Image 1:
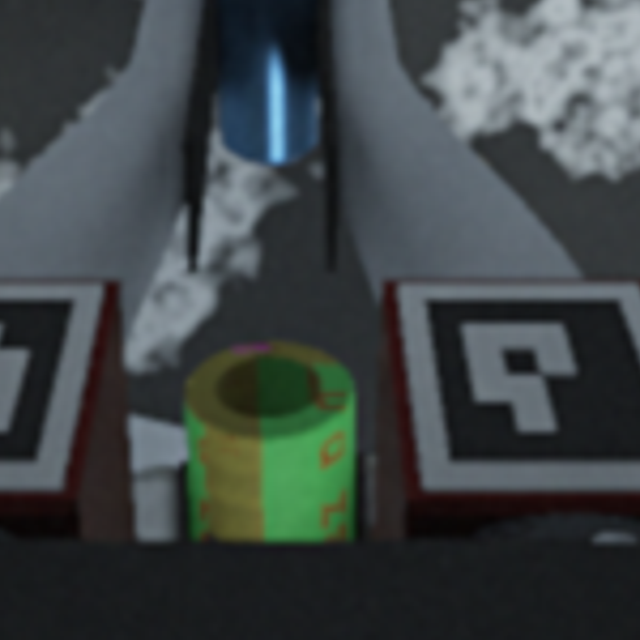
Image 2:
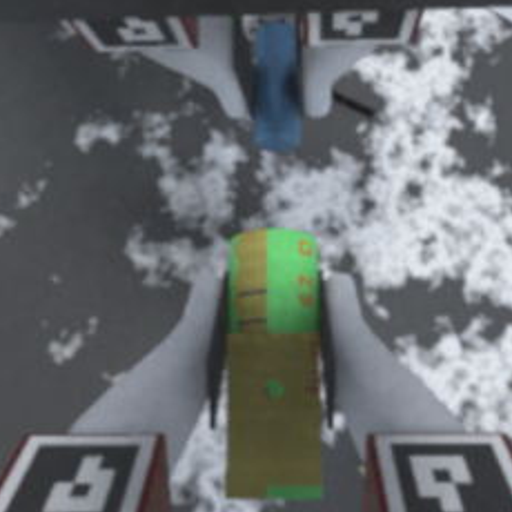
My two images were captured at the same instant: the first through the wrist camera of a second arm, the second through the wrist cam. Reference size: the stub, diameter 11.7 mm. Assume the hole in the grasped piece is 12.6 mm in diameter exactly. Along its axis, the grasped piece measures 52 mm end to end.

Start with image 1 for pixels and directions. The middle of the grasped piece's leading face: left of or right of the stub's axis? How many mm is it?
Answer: left, 0.3 mm
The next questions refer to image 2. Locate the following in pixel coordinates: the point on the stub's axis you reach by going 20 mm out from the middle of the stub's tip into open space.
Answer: [276, 224]
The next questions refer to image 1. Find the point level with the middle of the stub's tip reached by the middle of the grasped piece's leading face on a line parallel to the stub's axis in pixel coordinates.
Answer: [266, 182]
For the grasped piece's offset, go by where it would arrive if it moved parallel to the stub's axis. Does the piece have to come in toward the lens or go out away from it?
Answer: out
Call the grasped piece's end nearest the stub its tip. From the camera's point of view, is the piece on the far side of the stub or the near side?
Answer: The near side
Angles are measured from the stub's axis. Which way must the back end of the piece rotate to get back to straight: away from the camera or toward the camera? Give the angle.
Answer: Away from the camera, 7°
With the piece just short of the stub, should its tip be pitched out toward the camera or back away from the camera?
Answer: Out toward the camera
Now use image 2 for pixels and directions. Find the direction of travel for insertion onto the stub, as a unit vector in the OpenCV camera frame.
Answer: [0.00, -0.97, 0.24]
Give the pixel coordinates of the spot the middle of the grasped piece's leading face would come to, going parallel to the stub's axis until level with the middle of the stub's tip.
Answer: [273, 133]
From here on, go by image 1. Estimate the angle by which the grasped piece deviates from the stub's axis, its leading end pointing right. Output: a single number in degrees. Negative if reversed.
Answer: -1
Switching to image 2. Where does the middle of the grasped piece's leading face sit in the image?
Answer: [273, 242]
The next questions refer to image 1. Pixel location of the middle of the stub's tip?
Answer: [268, 146]
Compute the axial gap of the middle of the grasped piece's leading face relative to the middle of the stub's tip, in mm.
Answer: 26.4 mm
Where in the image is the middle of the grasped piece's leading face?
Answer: [268, 386]
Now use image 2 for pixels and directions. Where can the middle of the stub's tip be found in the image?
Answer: [276, 146]
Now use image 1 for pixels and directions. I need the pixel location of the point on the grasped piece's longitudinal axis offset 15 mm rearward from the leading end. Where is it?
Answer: [271, 502]
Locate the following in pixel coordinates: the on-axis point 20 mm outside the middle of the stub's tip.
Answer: [270, 295]
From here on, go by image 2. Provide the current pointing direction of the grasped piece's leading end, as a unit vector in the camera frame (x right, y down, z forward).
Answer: [-0.01, -0.94, 0.35]
